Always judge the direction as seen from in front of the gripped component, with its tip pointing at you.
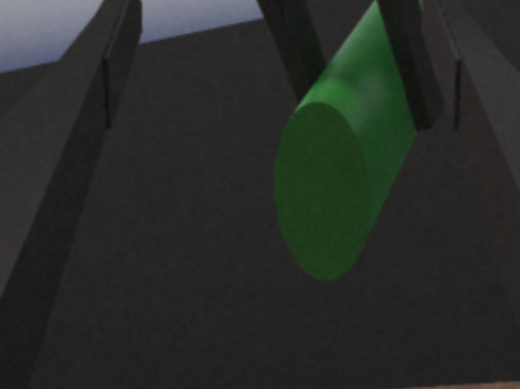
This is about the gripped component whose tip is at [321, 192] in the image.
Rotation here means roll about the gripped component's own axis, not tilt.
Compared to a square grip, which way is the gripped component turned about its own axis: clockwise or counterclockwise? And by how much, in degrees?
16° clockwise
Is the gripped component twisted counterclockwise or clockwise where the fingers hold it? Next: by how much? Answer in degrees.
16° clockwise
